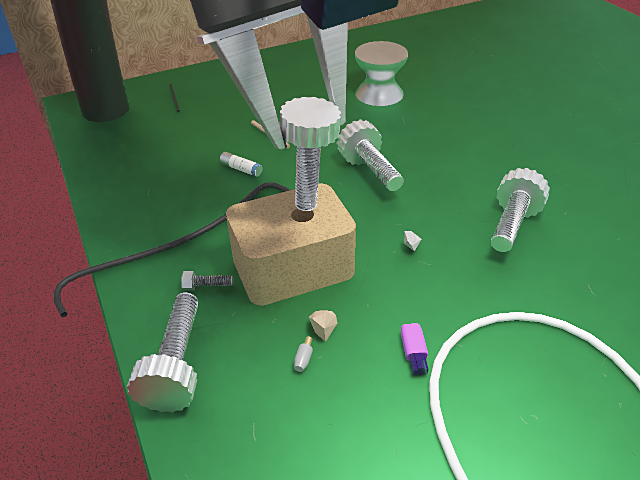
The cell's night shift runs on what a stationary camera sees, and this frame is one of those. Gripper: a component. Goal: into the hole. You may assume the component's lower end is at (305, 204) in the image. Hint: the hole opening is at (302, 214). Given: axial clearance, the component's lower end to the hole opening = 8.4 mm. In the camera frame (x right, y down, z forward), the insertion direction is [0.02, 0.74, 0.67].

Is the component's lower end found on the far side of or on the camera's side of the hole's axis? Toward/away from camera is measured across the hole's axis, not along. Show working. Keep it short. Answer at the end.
Lower end at (305, 204), hole at (302, 214)
Gap along the axis ≈ 8.4 mm
Pushed straight in, it lands at (306, 212)
Its miss has a component of 2.4 px away from the camera
Scale that way ≈ 0.72 px/mm
Offset = 2.4 / 0.72 = 3.3 mm
Answer: Far side
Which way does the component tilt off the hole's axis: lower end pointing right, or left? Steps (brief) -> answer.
Lower end at (305, 204)
50 mm back along its center line: (308, 157)
If it were straight, that would be at (303, 157)
The difference has a component of 4.6 px right
At about 1.21 px/mm, that's 4.6 / 1.21 = 3.8 mm
Its top leans asin(3.8 / 50) = 4° that way, so its lower end points left
Answer: Left
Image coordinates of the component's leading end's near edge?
(306, 211)
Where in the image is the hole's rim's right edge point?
(314, 214)
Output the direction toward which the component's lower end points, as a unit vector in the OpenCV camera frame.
[-0.06, 0.74, 0.67]
